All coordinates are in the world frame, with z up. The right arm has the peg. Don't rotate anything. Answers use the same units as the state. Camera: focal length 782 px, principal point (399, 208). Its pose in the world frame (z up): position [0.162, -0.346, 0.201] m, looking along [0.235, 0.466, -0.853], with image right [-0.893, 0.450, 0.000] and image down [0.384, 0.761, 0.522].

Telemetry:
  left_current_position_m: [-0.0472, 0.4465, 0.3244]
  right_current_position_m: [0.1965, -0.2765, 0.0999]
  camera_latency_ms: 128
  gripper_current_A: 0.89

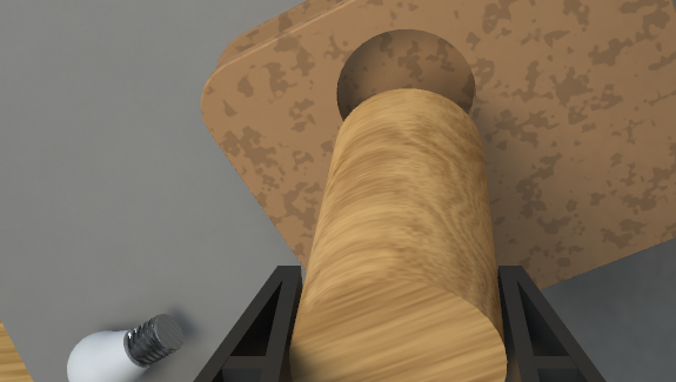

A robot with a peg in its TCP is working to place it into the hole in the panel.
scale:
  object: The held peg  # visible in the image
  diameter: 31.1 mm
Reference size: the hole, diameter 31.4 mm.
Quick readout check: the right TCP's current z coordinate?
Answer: 0.0999 m
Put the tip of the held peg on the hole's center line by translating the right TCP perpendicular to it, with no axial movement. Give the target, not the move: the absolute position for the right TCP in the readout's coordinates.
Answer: [0.1941, -0.2822, 0.0999]
